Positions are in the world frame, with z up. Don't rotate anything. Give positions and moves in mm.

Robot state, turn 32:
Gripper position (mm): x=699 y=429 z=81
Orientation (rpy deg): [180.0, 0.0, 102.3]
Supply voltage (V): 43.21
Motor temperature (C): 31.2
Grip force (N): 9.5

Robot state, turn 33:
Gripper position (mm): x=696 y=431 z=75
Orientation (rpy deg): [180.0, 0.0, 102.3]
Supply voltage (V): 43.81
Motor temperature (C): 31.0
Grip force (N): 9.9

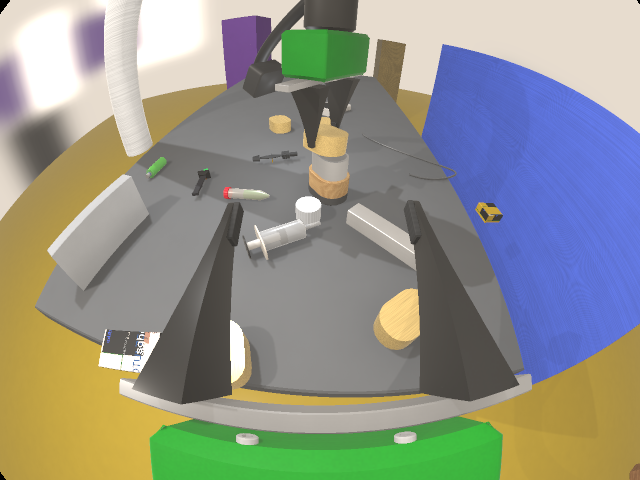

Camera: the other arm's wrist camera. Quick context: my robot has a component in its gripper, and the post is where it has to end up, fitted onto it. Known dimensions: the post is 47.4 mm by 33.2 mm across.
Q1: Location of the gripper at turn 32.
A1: x=699 y=429 z=81
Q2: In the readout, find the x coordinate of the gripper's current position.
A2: 696
